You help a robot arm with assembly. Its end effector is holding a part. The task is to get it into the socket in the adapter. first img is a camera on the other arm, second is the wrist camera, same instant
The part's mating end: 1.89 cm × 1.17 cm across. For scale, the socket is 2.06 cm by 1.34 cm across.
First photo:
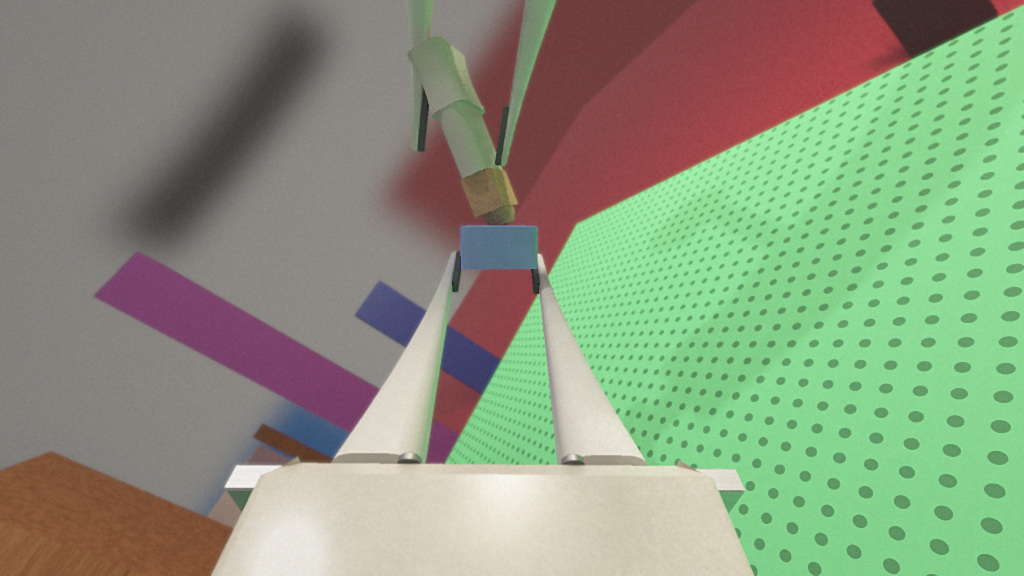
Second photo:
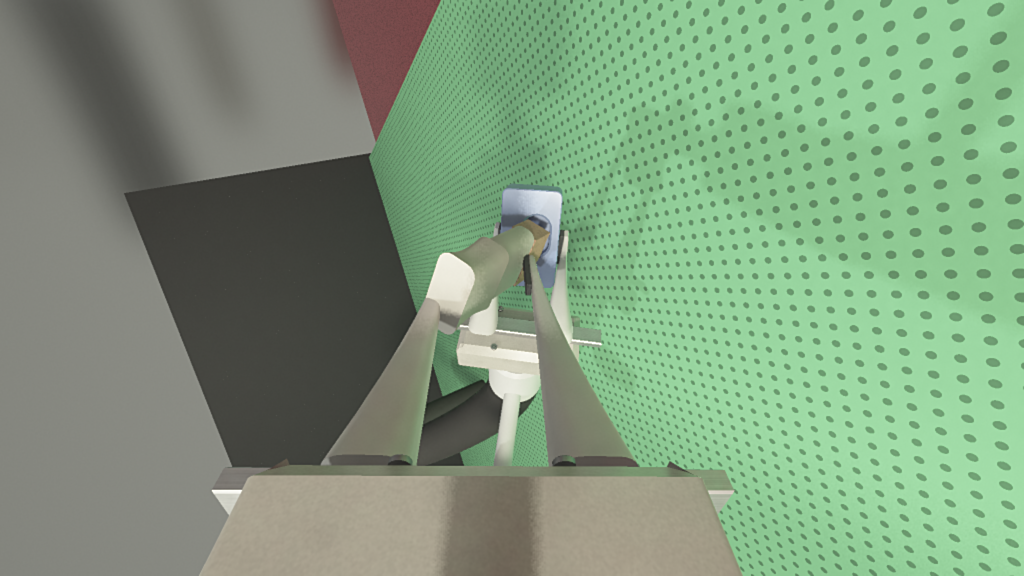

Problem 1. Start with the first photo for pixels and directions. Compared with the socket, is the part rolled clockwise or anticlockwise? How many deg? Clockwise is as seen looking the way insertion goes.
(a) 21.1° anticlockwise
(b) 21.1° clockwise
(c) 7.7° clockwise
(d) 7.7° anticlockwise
b

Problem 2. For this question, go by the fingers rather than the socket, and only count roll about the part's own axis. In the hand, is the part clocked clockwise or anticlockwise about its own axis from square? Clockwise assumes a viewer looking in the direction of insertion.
clockwise

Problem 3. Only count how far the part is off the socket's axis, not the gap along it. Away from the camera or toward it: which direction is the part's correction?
Away from the camera.

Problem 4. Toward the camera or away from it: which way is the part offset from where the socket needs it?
Toward

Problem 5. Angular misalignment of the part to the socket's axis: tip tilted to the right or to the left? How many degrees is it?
right, 21.2°

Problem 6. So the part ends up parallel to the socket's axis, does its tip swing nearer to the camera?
yes

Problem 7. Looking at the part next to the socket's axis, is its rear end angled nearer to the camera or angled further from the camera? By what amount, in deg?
nearer, 2.5°
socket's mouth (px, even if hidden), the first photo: (503, 230)
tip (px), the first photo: (503, 224)
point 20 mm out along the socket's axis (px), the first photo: (502, 183)
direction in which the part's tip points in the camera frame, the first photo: [0.37, 0.92, 0.12]
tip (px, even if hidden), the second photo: (534, 245)
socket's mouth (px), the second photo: (535, 236)
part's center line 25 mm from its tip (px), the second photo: (510, 258)
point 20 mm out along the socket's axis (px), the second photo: (533, 247)
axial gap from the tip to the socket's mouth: 2.0 mm
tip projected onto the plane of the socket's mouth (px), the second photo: (535, 243)
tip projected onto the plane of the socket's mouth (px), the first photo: (503, 229)

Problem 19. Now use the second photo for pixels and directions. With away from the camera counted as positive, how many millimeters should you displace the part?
-3.8 mm

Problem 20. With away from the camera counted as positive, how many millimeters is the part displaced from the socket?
3.8 mm
